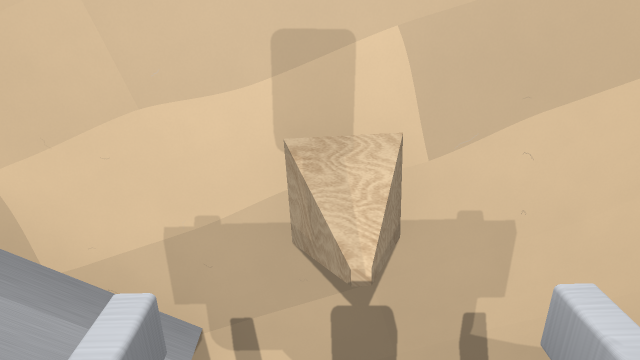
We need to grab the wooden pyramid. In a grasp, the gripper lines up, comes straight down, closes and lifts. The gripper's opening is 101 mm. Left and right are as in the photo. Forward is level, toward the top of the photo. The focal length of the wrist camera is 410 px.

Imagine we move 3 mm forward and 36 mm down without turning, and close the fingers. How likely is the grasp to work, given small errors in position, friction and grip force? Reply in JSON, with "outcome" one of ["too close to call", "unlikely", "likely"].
{"outcome": "likely"}

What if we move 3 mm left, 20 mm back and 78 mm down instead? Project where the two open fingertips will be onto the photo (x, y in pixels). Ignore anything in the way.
(219, 239) and (439, 234)

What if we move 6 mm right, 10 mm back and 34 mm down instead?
(217, 278) and (505, 272)

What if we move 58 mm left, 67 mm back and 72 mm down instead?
(110, 331) and (320, 326)

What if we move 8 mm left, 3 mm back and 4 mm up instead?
(126, 344) and (519, 335)

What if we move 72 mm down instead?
(219, 206) and (456, 201)

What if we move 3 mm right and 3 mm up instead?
(169, 332) and (562, 323)
